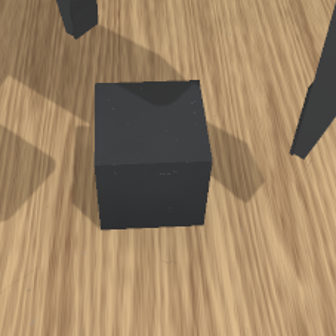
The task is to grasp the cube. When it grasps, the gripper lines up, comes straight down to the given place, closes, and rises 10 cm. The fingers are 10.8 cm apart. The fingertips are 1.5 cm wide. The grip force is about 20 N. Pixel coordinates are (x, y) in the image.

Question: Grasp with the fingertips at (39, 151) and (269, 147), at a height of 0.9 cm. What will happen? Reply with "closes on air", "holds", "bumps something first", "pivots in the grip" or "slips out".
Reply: holds
